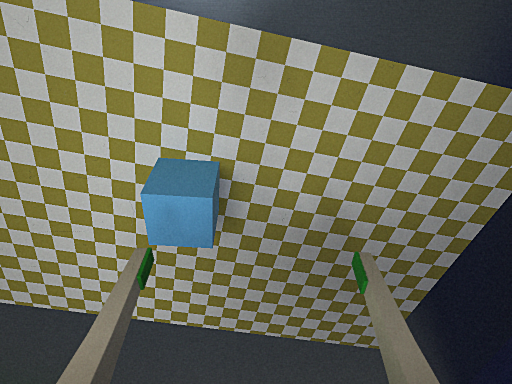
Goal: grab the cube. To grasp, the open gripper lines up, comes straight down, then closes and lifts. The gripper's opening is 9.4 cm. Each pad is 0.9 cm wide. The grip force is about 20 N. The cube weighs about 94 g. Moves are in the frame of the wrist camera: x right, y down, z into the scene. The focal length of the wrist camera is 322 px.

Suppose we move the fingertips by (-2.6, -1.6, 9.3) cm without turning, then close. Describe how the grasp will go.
A finger hits the cube on the way in.

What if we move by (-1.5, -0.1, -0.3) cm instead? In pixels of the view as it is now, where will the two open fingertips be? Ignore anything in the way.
(118, 253) and (321, 257)

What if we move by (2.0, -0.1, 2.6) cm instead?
(204, 242) and (375, 245)

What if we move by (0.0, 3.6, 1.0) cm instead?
(159, 321) and (346, 324)

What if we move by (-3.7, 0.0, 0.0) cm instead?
(74, 253) and (274, 257)
